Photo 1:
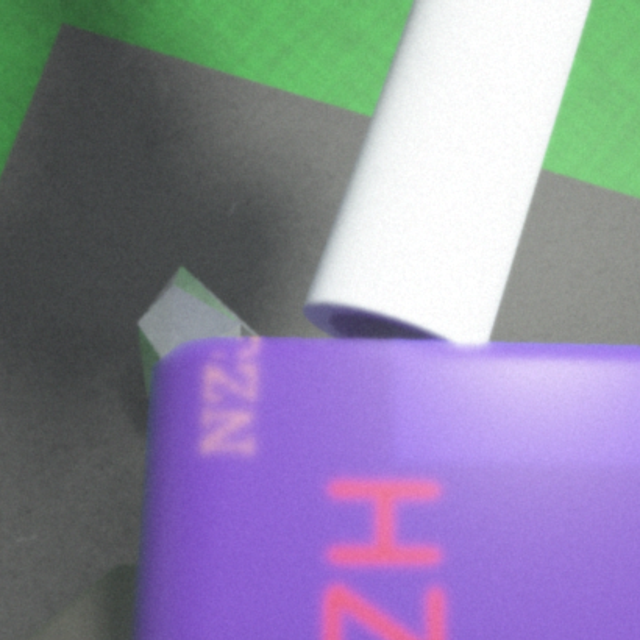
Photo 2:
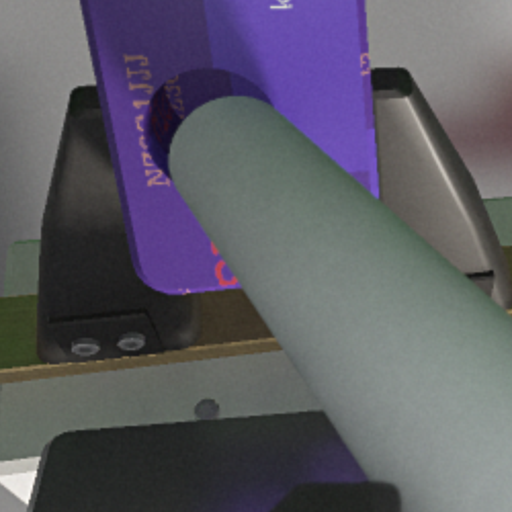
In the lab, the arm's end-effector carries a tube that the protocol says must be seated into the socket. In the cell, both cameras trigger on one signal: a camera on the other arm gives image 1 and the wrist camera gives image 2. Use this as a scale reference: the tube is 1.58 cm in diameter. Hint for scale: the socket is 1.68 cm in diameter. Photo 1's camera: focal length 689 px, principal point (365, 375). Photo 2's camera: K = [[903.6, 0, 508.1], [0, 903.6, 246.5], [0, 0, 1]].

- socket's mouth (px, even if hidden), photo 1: (357, 404)
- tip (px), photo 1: (390, 340)
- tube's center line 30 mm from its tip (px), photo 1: (488, 44)
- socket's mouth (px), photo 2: (213, 133)
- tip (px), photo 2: (235, 158)
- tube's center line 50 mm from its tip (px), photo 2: (405, 352)
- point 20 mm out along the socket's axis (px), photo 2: (201, 189)
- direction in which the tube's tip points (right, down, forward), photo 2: [-0.51, -0.39, 0.77]
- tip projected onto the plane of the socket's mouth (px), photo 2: (237, 145)
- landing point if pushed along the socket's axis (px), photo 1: (390, 401)
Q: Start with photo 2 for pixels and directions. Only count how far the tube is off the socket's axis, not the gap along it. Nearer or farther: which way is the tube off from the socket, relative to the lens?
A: Farther
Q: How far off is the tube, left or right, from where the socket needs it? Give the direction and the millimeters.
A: 3.1 mm right
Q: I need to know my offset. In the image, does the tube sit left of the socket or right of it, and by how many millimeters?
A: Right of it, 3.1 mm
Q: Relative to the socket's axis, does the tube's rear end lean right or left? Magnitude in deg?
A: right, 17°
